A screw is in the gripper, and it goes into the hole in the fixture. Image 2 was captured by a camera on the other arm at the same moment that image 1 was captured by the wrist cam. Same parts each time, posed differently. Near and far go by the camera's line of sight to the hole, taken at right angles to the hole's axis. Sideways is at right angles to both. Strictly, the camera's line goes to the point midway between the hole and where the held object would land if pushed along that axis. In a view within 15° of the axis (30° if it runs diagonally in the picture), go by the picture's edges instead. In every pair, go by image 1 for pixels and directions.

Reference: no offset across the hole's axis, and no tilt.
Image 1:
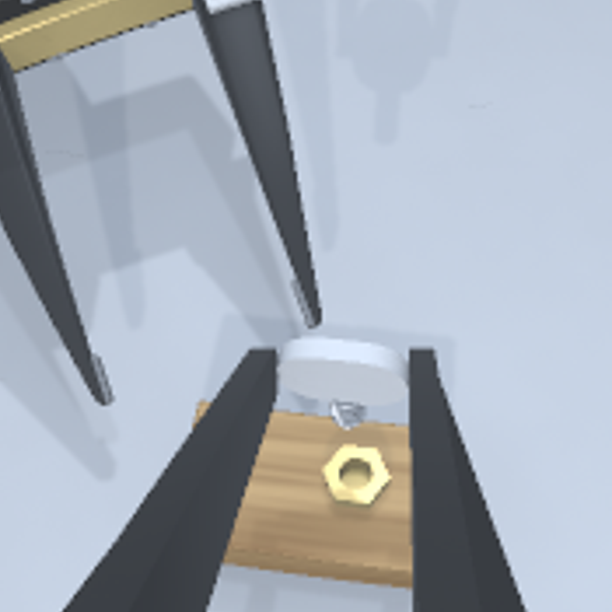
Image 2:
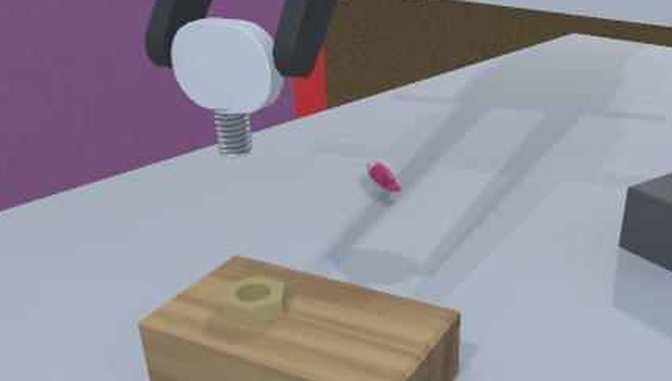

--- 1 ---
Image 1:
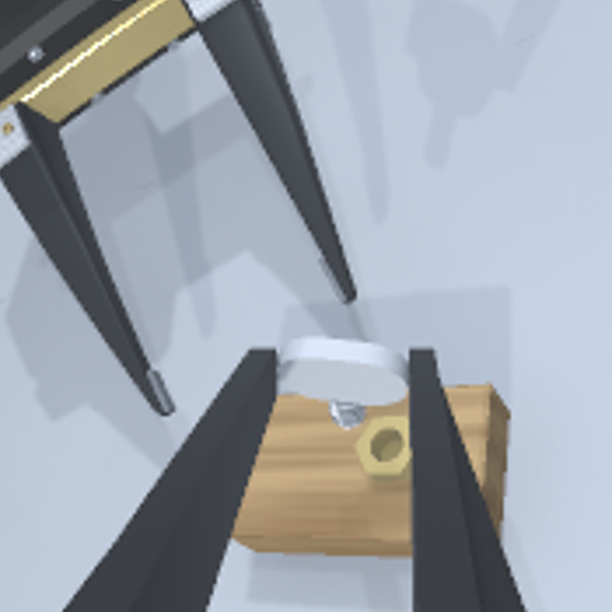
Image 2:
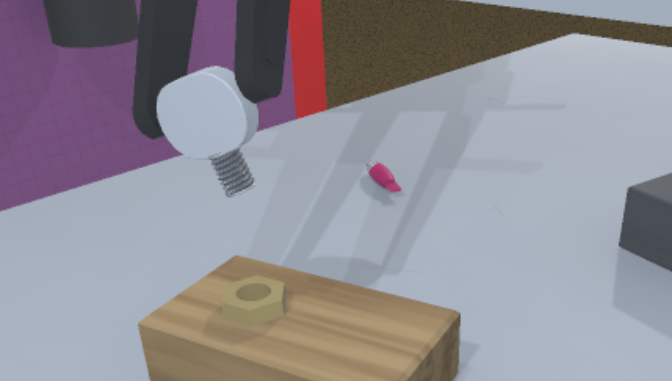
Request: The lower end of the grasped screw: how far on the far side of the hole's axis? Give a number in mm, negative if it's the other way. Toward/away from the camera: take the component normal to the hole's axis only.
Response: -3
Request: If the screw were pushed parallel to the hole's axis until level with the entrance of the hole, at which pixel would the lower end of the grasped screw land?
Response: (392, 453)
